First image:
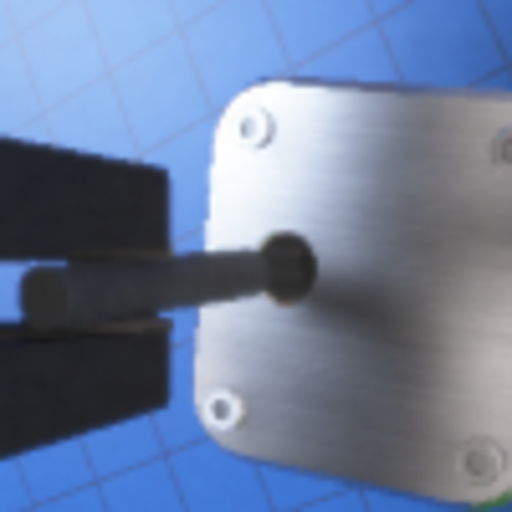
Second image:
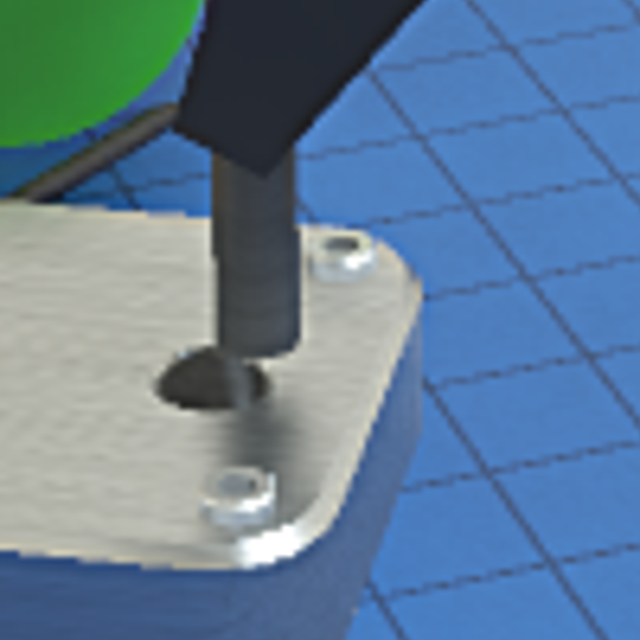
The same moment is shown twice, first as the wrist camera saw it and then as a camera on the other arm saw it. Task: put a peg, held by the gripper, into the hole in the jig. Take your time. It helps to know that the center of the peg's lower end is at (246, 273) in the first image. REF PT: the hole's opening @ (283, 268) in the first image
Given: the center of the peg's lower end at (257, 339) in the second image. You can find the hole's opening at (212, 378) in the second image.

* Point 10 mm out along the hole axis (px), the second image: (206, 232)
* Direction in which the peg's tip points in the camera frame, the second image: [0.05, 0.81, 0.59]
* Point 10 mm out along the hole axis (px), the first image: (231, 272)
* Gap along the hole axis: 3 mm
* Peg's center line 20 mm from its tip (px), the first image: (125, 287)
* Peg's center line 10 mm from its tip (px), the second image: (254, 189)
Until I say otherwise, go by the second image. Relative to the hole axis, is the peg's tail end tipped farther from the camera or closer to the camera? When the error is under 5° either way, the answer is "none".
none
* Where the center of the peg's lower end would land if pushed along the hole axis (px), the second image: (258, 376)
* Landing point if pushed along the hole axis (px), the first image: (259, 271)
